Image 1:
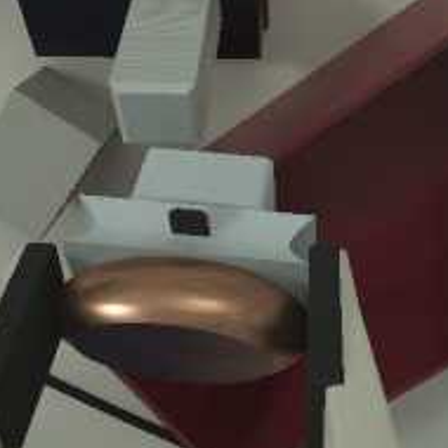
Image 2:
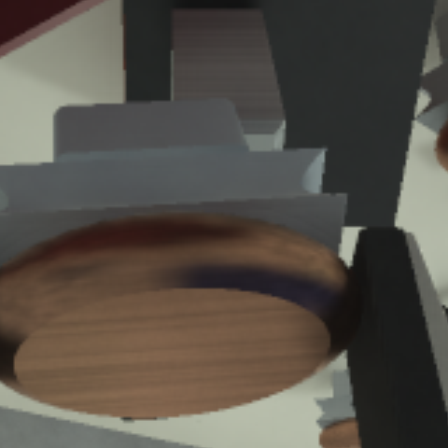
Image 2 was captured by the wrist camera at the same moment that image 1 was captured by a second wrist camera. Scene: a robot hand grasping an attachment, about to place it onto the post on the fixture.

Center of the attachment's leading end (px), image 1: (215, 193)
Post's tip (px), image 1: (156, 118)
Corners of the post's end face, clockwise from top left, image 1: (116, 93), (187, 93), (194, 143), (128, 142)
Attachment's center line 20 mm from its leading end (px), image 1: (197, 259)
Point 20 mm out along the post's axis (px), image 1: (144, 177)
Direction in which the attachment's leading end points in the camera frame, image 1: [0.09, -0.72, 0.69]
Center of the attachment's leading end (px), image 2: (145, 178)
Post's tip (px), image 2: (227, 172)
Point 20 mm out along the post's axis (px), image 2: (234, 232)
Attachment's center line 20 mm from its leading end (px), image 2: (156, 247)
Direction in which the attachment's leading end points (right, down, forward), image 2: [-0.11, -0.60, 0.79]
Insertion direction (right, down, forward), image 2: [0.00, -0.60, 0.80]
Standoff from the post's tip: 17 mm
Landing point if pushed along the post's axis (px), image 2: (147, 130)
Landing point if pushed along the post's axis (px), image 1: (221, 145)
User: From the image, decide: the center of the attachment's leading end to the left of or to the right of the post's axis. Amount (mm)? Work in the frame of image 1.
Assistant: 17 mm right
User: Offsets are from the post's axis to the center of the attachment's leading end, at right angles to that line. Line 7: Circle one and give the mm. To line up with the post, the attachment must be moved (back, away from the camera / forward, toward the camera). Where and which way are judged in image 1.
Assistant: Forward, toward the camera, 6 mm
